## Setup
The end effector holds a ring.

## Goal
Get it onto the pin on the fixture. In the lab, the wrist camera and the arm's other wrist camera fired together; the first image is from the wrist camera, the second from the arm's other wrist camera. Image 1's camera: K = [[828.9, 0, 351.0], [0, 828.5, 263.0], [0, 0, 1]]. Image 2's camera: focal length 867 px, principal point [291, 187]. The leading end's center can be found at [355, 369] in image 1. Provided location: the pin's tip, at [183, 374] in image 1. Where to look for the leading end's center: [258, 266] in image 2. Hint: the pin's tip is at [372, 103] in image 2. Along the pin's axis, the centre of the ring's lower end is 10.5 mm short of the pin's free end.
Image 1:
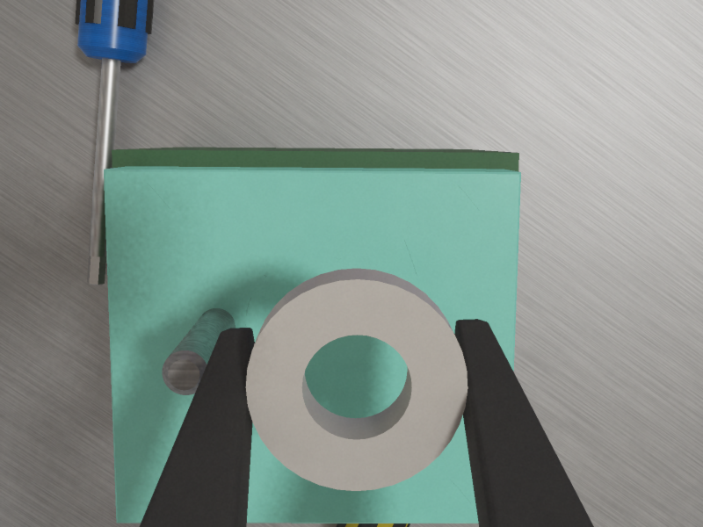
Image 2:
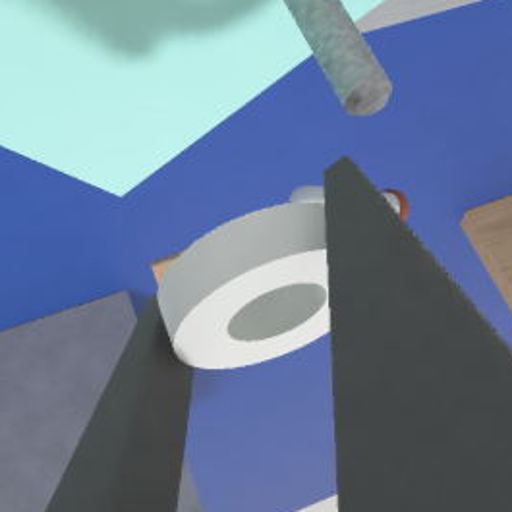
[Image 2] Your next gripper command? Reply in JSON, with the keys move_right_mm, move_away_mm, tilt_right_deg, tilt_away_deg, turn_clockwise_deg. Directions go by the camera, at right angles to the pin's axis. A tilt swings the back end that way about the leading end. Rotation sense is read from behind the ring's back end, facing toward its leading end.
{"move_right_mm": 28.6, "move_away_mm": -12.5, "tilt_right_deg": 1, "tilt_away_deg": 2, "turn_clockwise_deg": 0}
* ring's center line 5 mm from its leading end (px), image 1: [356, 379]
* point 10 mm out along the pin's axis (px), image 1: [172, 391]
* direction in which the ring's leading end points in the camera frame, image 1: [-0.01, -0.19, 0.98]
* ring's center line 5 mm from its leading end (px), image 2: [268, 291]
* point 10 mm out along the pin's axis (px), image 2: [400, 151]
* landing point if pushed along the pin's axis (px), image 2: [235, 216]
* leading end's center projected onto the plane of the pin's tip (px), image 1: [355, 353]
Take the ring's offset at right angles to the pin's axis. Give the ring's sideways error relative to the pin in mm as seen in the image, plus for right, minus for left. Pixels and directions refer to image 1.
+28.2 mm
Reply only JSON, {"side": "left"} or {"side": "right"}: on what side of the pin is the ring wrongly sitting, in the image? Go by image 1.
{"side": "right"}
